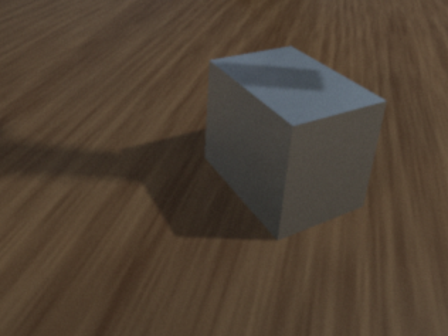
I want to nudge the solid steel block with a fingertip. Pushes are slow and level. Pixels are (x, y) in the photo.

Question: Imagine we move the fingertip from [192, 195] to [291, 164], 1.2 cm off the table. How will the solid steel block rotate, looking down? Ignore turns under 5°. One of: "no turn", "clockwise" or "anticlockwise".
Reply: anticlockwise
